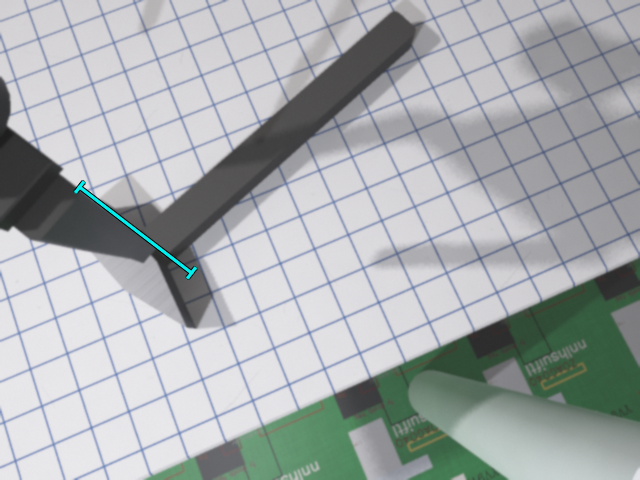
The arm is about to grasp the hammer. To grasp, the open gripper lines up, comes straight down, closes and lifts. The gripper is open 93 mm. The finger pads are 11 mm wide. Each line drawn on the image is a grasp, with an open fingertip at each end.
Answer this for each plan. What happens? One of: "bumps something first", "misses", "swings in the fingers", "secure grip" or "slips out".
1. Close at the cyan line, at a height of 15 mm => secure grip
